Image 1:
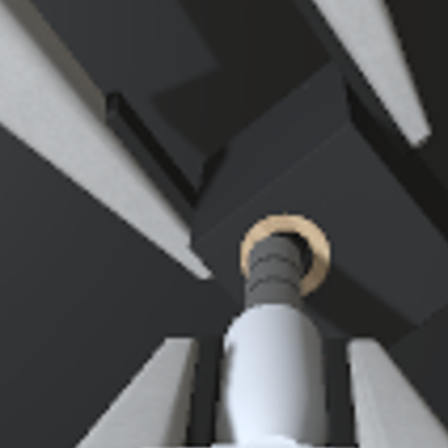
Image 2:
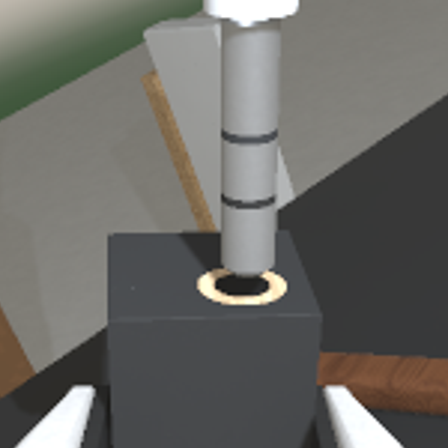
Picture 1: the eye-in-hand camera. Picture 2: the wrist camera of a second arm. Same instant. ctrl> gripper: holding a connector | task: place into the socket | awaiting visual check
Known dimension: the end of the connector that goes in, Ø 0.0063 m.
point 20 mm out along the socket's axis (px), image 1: (285, 319)
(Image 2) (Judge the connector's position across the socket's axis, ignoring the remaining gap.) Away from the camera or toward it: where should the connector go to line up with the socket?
Away from it
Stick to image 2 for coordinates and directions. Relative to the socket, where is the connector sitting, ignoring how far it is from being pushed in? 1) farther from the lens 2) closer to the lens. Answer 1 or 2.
2
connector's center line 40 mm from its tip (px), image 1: (272, 389)
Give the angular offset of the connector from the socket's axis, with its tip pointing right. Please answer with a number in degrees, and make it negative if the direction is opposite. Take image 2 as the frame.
1
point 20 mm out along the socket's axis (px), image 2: (247, 123)
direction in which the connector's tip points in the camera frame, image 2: [0.01, 0.84, 0.55]
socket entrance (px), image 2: (242, 285)
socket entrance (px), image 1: (285, 257)
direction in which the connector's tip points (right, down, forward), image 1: [-0.01, -0.36, 0.93]
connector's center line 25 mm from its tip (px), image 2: (250, 57)
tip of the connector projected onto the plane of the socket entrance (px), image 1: (274, 250)
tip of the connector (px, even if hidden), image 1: (274, 258)
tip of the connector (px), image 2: (248, 269)
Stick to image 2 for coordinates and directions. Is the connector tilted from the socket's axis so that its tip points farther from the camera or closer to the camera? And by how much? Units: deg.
farther, 2°
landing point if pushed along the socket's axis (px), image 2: (247, 290)
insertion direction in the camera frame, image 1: [-0.01, -0.40, 0.92]
